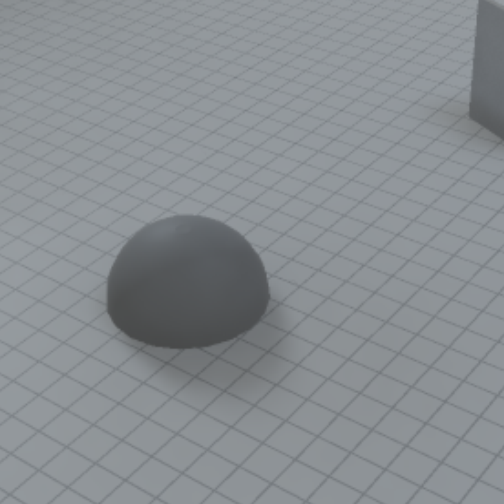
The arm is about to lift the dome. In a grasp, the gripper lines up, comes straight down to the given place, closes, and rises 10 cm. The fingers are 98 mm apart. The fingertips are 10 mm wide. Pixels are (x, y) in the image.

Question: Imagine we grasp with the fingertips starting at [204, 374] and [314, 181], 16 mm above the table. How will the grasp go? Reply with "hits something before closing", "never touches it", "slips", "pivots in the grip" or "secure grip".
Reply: never touches it
